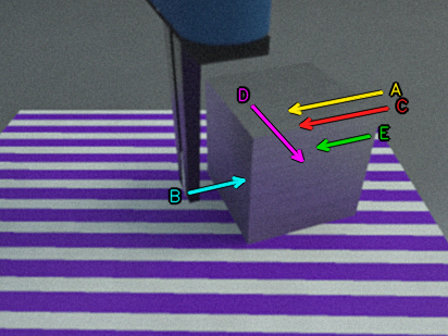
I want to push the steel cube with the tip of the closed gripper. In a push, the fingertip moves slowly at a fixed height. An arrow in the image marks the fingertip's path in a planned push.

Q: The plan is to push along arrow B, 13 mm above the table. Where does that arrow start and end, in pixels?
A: From (189, 192) to (243, 180)

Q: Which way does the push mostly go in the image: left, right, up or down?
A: right

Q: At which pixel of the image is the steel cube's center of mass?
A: (280, 146)

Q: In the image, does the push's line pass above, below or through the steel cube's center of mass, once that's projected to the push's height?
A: Through it

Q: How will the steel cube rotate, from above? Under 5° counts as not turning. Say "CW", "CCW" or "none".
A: none
